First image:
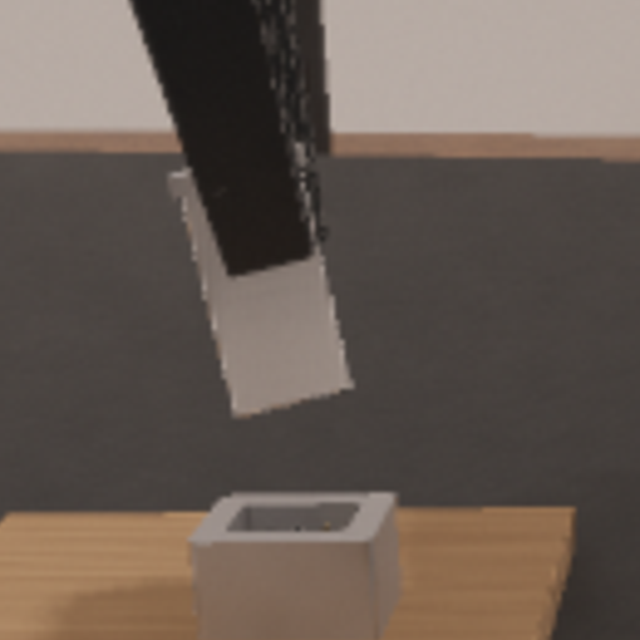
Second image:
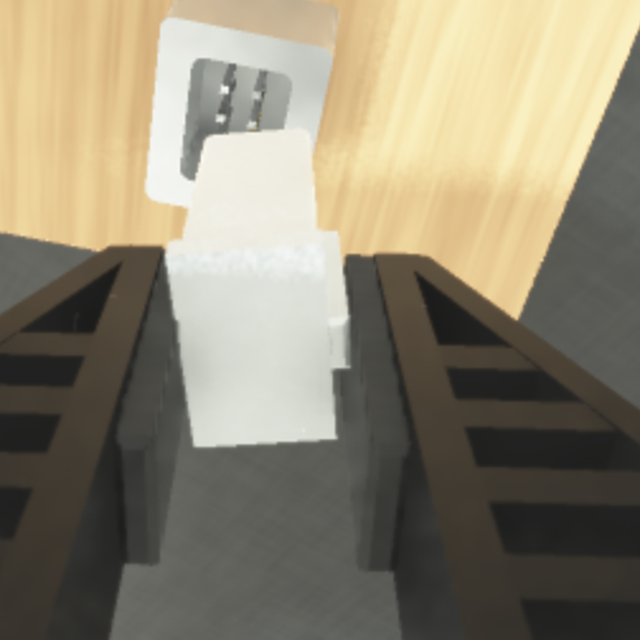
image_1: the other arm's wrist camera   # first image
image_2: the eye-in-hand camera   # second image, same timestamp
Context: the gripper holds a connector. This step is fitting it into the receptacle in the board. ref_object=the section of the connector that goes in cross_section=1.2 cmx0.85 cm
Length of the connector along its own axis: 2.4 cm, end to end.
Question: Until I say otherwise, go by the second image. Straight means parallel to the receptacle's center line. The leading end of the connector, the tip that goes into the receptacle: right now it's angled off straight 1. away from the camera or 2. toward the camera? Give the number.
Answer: 1
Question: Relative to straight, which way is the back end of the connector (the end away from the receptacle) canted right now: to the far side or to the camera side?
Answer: Camera side
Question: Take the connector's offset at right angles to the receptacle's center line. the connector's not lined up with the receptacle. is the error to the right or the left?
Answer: to the right
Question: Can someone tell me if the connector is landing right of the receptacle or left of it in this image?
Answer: It's landing right of it.
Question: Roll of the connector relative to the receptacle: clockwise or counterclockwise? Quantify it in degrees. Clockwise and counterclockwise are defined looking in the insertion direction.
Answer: 14° counterclockwise
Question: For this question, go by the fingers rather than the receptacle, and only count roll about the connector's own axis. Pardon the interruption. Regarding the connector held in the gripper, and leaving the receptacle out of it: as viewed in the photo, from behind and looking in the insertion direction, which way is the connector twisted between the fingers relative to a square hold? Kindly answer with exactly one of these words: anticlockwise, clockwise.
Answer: anticlockwise
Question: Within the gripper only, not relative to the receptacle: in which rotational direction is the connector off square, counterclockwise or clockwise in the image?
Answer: Counterclockwise
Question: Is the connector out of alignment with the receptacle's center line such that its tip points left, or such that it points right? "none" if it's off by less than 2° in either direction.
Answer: Left
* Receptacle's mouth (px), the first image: (293, 517)
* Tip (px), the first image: (292, 398)
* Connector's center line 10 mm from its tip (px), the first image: (269, 301)
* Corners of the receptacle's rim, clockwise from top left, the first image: (243, 504), (362, 502), (346, 531), (222, 532)
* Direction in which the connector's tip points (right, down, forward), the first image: [0.24, 0.94, 0.25]
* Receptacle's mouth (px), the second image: (233, 129)
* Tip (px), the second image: (262, 200)
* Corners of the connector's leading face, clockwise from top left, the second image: (203, 134), (309, 126), (318, 262), (219, 269)
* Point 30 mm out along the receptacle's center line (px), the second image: (170, 333)
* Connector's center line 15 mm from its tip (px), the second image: (258, 282)
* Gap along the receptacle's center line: 11.3 mm
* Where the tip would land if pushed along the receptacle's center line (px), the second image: (277, 137)
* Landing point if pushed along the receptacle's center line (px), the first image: (301, 505)
